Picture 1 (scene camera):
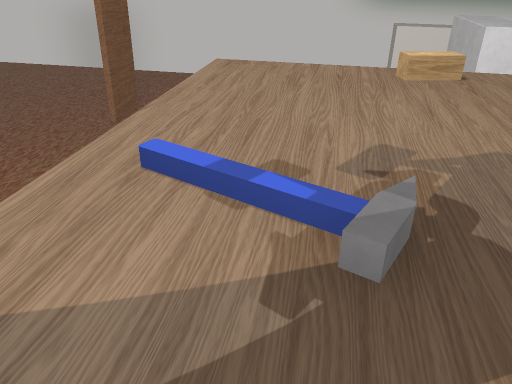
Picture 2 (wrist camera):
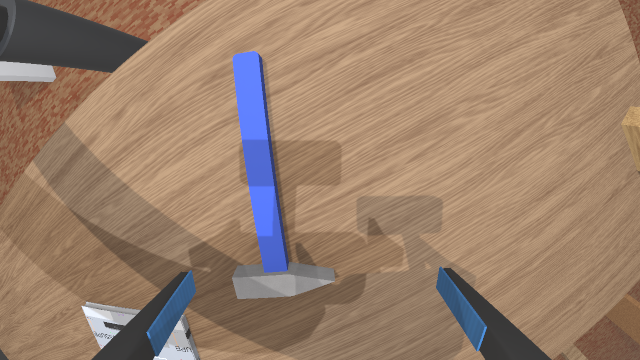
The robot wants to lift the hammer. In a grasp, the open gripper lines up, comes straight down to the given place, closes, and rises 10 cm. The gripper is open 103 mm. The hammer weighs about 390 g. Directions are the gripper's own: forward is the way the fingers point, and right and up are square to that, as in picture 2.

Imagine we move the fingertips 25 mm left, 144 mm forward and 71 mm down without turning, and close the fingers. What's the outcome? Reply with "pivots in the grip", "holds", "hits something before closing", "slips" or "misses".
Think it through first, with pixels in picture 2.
Open fingertips: [234, 265] and [344, 265]
Their height above the table: 15 mm
Way in: clear.
The fingers overlap it by 9 mm from their tips.
Width at the pads: 21 mm
Once gripped, the pads press on it head-on.
Weight: about 390 g
Center of mass: [273, 268], 6 mm horizontally from the middle of where it's gripped
The pads can hold that.
Answer: holds

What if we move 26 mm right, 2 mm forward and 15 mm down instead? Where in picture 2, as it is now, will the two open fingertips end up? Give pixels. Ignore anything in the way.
[258, 309] and [479, 295]

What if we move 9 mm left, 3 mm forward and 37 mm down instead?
[194, 338] and [405, 339]
